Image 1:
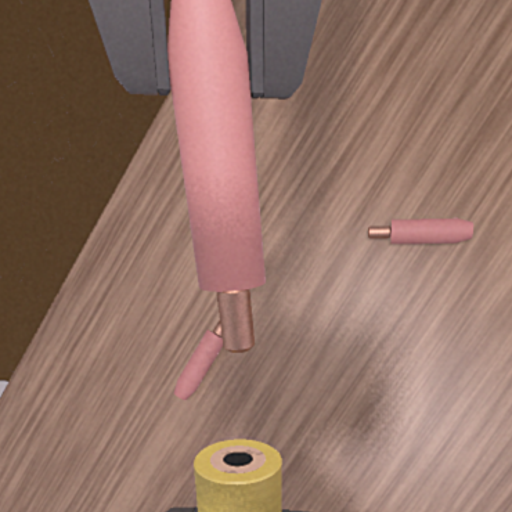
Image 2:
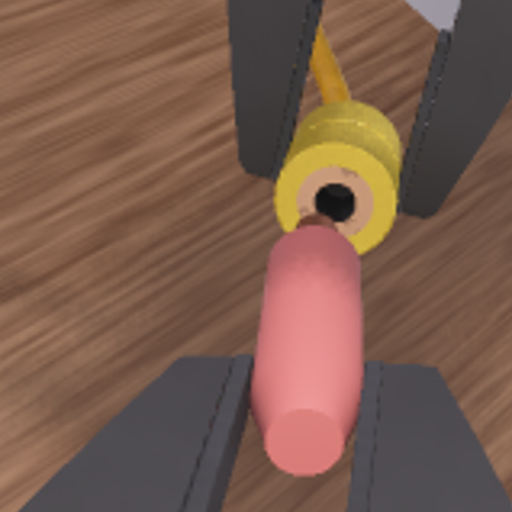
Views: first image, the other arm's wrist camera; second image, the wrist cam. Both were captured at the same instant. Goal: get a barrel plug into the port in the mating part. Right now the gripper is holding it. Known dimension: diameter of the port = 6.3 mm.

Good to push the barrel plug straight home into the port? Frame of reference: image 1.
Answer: Not yet. Swing the barrel plug's rear end 4 degrees right, pivoting on its tip. Shift the barrel plug 1.0 mm left and 5.3 mm away from the camera. Then slide it straight in.

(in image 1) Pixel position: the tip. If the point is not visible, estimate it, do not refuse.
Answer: x=239, y=349

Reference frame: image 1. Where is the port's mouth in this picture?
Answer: x=238, y=459

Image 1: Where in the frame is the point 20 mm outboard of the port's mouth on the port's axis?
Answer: x=234, y=366

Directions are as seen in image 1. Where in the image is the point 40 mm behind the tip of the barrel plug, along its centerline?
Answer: x=208, y=66

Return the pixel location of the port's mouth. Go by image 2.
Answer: x=335, y=202

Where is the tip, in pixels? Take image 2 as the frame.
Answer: x=316, y=231

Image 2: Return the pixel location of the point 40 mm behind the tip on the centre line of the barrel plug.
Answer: x=307, y=395

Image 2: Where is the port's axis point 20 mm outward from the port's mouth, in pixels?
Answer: x=323, y=255

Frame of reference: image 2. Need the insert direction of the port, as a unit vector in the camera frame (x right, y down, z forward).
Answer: [0.04, -0.37, 0.93]

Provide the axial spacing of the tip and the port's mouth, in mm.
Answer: 25.1 mm

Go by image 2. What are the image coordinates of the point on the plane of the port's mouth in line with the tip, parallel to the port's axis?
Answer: x=332, y=167

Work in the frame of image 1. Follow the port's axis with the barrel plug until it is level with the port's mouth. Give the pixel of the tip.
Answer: x=243, y=472
